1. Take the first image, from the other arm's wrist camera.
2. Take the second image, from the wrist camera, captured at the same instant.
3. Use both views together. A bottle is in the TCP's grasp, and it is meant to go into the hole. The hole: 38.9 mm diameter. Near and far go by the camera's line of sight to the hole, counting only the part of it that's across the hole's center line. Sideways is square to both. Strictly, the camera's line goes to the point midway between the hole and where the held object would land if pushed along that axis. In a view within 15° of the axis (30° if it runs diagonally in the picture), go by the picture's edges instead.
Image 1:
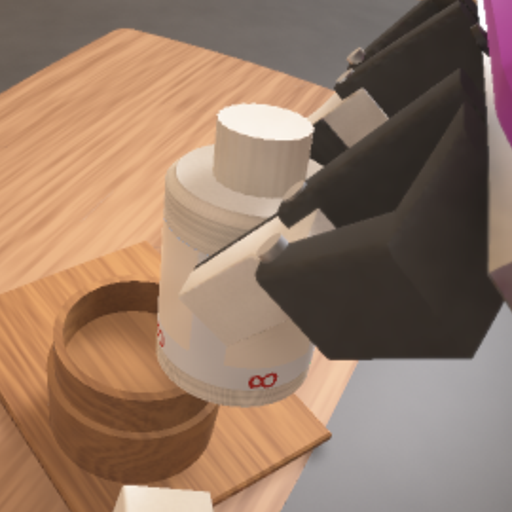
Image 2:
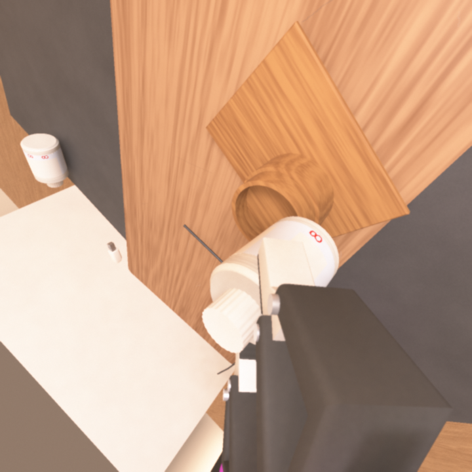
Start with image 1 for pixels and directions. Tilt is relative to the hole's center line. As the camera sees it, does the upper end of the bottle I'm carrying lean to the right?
No
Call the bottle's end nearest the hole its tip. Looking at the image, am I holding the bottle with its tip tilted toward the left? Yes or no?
No
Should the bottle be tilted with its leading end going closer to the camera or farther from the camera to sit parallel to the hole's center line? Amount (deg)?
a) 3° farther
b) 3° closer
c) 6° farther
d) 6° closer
c
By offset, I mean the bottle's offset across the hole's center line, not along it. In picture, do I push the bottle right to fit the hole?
No
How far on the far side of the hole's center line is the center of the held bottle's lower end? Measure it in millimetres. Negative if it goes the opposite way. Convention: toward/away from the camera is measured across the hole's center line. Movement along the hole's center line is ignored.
-6.7
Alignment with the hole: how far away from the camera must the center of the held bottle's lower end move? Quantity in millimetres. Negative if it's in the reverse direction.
6.7
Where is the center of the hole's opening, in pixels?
(139, 332)
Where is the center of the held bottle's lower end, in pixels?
(232, 357)
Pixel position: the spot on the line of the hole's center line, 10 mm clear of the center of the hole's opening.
(142, 303)
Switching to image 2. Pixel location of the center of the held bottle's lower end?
(302, 250)
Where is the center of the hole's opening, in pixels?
(265, 219)
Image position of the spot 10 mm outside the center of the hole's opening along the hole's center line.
(255, 229)
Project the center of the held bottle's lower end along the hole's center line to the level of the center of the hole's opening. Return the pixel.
(305, 245)
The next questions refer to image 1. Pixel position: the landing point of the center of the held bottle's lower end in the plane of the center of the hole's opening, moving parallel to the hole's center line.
(229, 368)
